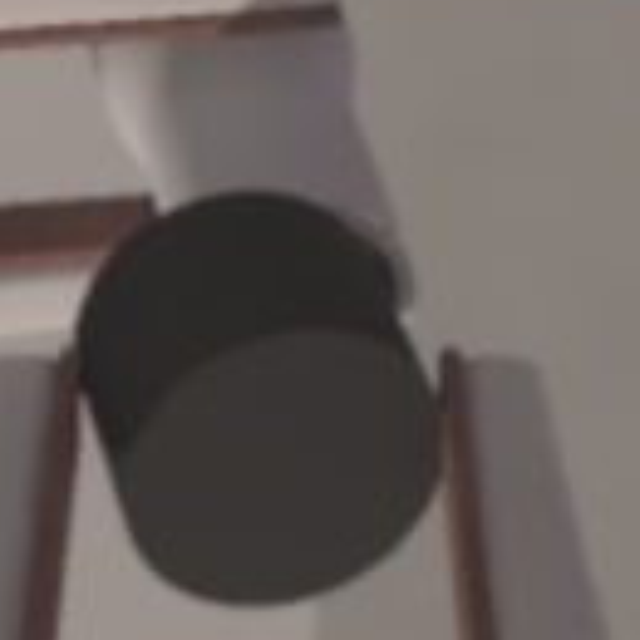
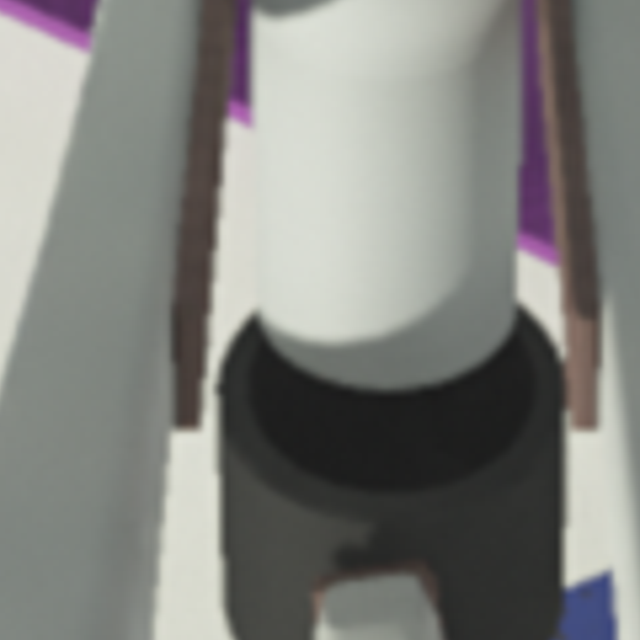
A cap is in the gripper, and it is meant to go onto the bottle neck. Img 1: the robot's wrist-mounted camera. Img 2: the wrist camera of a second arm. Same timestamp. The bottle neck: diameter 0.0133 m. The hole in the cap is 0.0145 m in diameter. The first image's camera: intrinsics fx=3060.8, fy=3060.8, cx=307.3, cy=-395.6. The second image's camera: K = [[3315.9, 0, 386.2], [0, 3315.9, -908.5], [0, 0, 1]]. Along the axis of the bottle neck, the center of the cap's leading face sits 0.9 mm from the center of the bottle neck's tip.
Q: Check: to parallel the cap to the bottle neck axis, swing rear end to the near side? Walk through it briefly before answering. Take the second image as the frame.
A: Leading end at (391, 381)
10 mm back along its center line: (392, 532)
If it were straight, that would be at (391, 542)
The difference has a component of 9.4 px to the far side
At about 14.35 px/mm, that's 9.4 / 14.35 = 0.7 mm
Its rear end leans asin(0.7 / 10) = 4° that way, so its leading end points to the near side
So: Yes

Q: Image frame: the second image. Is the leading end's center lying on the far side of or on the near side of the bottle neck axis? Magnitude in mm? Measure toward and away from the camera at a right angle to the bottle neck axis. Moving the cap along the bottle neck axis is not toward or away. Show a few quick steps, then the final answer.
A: The second image: leading end at (391, 381), bottle neck at (386, 302)
The first image: leading end at (225, 320), bottle neck at (306, 305)
Let g be the gap along the axis, d the offset away from the second image's camera, and s the offset to the right in the second image
s ≈ 0.2 mm
In the second image it looks 3.7 mm out along the axis: 0.78 g - 0.63 d = 3.7
In the first image it looks -4.6 mm across the axis (right is positive): 0.96 d + 0.26 s = -4.6
Solving: g = 0.8 mm, d = -4.8 mm
So: Near side, 4.8 mm

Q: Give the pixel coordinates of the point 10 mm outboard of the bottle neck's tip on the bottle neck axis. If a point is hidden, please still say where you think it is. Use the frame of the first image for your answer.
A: (343, 415)

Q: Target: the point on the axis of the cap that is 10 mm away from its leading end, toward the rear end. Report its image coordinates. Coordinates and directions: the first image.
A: (270, 430)

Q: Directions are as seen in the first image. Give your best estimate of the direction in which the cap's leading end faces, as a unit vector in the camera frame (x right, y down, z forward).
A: [-0.26, -0.38, 0.89]

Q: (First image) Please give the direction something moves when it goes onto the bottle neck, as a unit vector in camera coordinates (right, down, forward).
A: [-0.20, -0.39, 0.90]

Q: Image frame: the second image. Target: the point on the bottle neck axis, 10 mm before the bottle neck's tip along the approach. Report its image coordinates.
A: (387, 461)

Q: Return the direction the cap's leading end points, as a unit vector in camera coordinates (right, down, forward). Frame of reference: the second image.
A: [-0.01, -0.92, -0.38]

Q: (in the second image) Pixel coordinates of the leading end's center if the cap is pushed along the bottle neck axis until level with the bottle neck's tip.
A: (391, 367)

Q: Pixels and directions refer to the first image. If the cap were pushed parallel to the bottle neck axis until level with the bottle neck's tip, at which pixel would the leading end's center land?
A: (223, 311)
